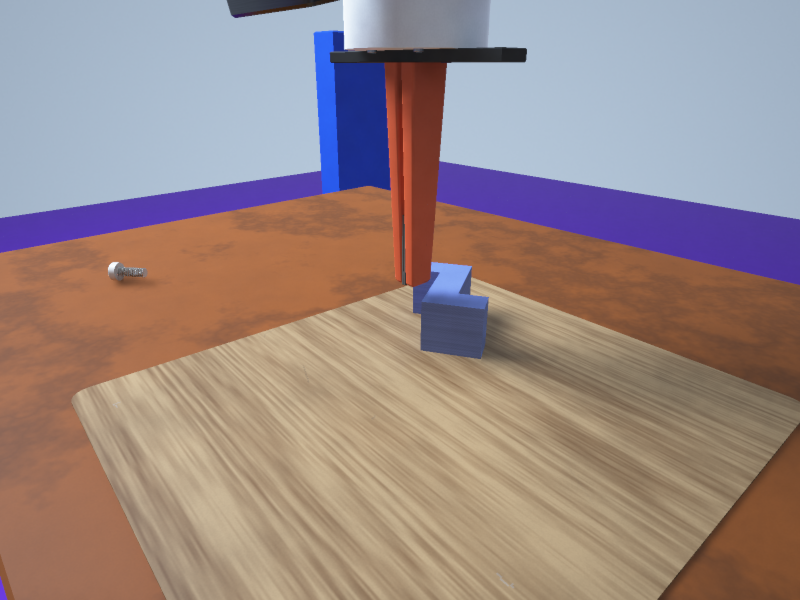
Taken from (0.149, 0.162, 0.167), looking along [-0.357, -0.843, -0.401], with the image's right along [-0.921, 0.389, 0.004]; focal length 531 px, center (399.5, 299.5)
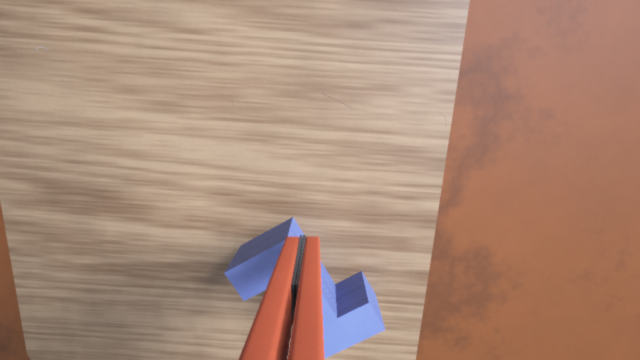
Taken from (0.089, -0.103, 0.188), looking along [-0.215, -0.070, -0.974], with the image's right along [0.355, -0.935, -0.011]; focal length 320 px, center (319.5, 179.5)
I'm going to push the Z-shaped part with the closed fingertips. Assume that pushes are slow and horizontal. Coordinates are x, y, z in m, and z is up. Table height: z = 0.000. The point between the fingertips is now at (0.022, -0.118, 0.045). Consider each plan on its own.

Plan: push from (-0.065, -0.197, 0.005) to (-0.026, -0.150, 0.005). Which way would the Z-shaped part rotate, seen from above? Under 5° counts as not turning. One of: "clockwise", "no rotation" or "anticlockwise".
no rotation

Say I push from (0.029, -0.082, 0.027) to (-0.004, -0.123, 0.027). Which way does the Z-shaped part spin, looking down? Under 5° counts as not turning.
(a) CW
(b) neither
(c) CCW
b

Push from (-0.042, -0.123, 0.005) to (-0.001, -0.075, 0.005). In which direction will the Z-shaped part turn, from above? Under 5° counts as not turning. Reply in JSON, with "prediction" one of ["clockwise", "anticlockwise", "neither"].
{"prediction": "clockwise"}

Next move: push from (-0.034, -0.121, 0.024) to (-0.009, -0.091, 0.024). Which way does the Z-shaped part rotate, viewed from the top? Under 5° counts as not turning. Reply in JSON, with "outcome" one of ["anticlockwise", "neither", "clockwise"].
{"outcome": "clockwise"}

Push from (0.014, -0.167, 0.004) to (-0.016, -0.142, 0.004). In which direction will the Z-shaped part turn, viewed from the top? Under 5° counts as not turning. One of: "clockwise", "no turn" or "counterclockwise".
clockwise

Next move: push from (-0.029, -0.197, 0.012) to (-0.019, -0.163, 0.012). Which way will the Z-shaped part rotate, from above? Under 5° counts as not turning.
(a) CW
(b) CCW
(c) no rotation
c

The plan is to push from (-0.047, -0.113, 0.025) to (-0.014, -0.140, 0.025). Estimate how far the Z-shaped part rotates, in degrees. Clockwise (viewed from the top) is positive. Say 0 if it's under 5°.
-26

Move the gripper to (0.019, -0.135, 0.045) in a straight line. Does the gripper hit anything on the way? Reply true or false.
false

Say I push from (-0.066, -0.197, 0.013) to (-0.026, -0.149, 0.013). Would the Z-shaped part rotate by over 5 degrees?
No

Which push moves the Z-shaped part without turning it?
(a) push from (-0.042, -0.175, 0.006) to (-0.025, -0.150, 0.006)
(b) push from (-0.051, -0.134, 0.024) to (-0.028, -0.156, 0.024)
(a)
